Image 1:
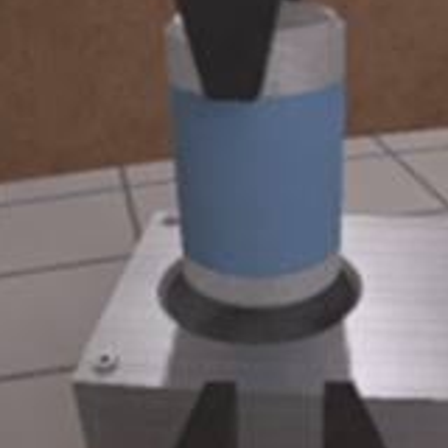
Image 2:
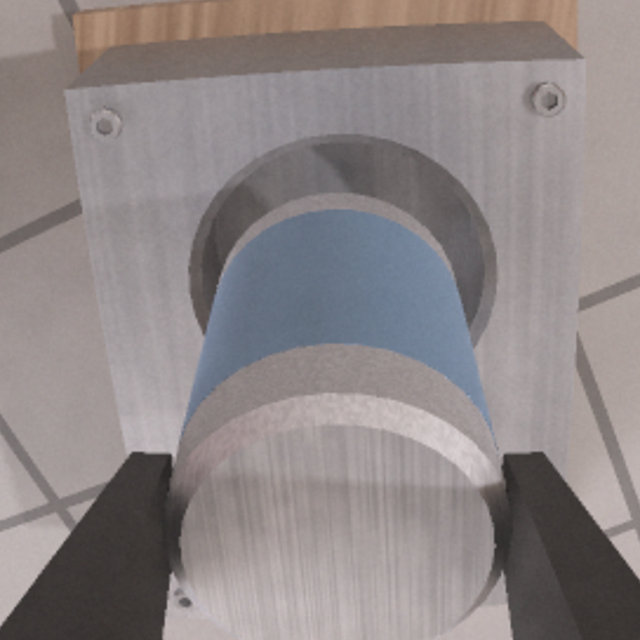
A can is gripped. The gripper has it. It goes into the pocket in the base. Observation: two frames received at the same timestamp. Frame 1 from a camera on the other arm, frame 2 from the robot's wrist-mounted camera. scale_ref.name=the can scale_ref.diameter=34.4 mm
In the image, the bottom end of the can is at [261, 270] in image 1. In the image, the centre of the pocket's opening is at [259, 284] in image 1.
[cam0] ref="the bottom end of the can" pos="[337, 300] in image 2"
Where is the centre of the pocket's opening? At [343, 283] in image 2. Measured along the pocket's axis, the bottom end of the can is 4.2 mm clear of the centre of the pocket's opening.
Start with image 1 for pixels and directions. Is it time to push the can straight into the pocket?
Yes. It's lined up and straight, so slide it straight in.
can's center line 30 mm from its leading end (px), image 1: [257, 142]
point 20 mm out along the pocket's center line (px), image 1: [257, 203]
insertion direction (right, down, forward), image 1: [0.02, 0.87, 0.49]
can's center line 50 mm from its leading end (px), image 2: [337, 515]
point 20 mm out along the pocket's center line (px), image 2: [344, 348]
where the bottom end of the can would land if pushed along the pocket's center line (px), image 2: [337, 287]
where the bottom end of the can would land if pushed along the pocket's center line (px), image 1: [262, 286]
